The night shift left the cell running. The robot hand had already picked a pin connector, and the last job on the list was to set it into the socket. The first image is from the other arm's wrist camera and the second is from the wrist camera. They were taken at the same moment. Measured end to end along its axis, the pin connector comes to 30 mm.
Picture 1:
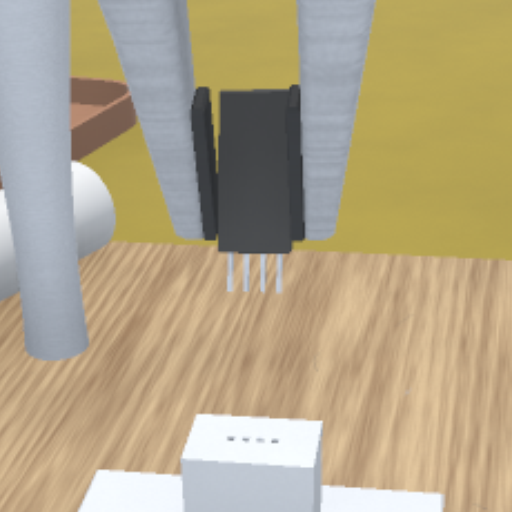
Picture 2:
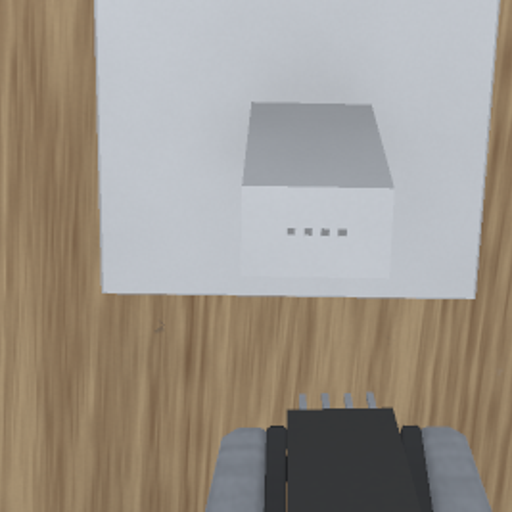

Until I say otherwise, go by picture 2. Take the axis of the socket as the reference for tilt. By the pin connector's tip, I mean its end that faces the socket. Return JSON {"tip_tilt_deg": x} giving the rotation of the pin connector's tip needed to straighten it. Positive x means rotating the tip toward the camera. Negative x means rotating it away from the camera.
{"tip_tilt_deg": 15}
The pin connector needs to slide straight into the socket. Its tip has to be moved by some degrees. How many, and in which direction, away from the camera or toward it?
15 degrees, toward the camera.
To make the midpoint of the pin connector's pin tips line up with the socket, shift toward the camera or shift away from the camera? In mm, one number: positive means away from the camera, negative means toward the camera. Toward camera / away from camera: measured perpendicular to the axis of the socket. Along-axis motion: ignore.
-3.0
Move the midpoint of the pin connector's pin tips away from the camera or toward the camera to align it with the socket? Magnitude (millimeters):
toward, 3.0 mm
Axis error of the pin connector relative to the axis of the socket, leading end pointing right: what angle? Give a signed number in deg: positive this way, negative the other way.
-1
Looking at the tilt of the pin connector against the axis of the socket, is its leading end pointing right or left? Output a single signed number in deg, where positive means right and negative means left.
-1
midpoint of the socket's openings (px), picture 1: (252, 439)
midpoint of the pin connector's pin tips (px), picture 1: (254, 291)
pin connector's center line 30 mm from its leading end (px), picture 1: (258, 90)
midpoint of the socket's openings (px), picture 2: (316, 232)
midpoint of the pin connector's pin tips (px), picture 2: (336, 396)
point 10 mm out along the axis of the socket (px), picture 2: (319, 272)
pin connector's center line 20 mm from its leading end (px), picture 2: (350, 506)
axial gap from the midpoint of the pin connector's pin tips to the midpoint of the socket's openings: 29.3 mm
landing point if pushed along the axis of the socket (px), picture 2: (324, 250)
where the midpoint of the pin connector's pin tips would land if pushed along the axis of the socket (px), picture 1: (257, 449)
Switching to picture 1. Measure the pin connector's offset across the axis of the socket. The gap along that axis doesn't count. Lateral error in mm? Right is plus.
0.8 mm
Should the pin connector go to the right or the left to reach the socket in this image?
The left
